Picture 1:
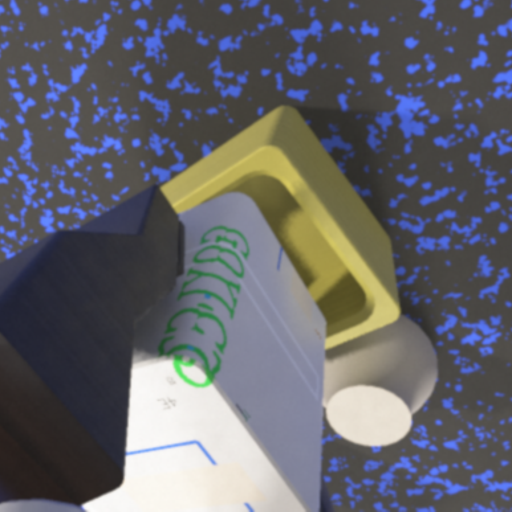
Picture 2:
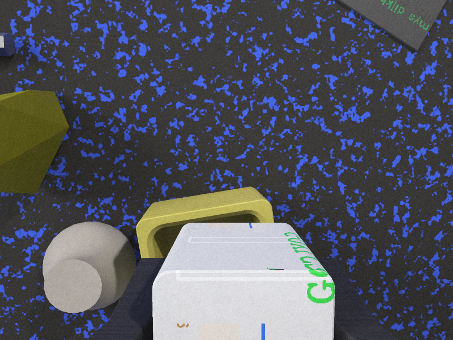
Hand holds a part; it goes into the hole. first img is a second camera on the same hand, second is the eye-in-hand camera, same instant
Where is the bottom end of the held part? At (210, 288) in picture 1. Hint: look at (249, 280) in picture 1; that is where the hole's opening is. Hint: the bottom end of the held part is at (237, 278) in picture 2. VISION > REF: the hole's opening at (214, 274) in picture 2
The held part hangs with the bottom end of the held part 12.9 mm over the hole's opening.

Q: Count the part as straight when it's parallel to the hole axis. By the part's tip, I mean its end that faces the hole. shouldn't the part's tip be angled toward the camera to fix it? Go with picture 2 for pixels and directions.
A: yes

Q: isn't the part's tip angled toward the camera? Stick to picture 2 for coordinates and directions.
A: no
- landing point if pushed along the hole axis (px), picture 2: (233, 265)

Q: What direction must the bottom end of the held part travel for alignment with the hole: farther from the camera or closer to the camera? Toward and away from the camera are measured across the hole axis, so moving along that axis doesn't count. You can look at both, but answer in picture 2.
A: farther
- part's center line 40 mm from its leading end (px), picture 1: (164, 431)

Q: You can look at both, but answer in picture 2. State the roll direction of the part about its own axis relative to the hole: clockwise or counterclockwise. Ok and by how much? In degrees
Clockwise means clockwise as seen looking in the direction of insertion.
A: clockwise, 9 deg

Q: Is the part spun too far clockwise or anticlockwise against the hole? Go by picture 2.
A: clockwise
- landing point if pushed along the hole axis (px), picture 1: (221, 260)
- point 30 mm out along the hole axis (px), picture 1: (226, 358)
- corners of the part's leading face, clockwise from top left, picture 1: (96, 248), (244, 187), (329, 329), (184, 366)

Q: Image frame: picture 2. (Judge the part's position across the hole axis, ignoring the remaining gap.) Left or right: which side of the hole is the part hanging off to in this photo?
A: right

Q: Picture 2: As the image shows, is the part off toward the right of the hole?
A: Yes
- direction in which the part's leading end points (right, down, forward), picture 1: [0.24, -0.49, 0.84]
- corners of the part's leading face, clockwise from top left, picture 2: (181, 223), (293, 223), (291, 331), (182, 331)
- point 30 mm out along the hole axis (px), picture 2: (217, 312)

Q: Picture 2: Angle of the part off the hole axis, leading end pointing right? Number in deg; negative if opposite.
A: +4

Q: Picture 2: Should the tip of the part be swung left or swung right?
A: It should be swung left.
